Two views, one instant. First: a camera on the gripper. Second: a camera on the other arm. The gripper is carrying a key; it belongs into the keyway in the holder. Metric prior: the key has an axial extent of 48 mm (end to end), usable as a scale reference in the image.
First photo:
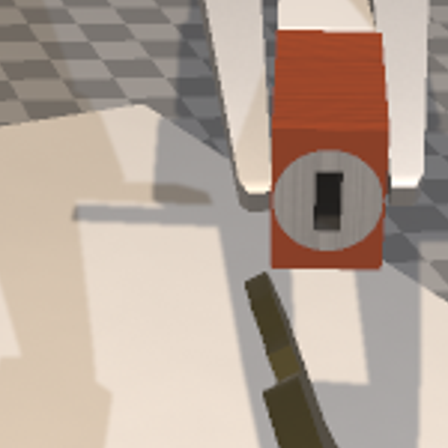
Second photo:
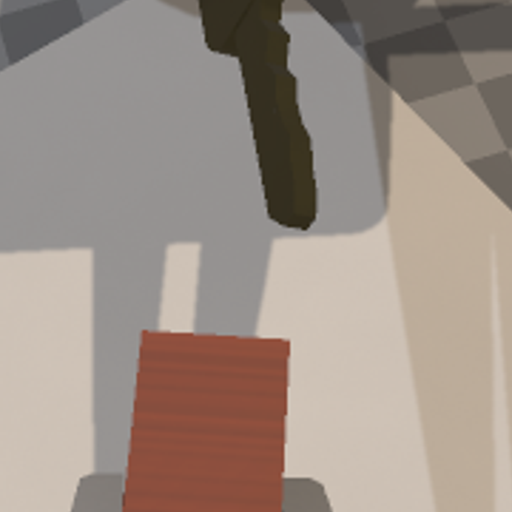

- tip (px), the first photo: (259, 283)
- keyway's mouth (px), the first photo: (328, 201)
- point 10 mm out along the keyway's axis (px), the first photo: (328, 240)
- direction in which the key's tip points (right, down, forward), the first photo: [-0.17, -0.62, 0.77]
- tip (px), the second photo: (300, 222)
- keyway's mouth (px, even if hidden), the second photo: (213, 387)
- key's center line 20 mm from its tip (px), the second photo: (271, 79)
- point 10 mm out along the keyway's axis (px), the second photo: (219, 303)
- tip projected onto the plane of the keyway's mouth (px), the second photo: (292, 391)
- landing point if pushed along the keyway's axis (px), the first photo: (264, 198)

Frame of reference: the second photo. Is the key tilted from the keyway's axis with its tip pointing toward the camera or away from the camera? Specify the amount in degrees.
0°

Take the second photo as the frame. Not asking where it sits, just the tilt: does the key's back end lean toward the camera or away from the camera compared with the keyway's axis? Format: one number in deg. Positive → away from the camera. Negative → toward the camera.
0

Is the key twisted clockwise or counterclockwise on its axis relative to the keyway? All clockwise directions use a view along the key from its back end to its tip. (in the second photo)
counterclockwise

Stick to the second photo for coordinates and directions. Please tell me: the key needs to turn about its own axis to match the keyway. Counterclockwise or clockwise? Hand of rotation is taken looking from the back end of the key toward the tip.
clockwise

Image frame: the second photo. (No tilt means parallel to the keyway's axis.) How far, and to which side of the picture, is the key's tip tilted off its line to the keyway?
11° to the right

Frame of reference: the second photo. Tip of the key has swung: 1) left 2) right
2

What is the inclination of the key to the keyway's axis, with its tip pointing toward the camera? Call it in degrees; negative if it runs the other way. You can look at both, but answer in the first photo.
0

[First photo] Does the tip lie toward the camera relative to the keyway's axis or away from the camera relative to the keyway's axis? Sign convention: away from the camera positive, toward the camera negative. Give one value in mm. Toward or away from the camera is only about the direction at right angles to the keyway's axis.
-0.2

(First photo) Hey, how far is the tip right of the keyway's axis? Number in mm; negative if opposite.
-7.7
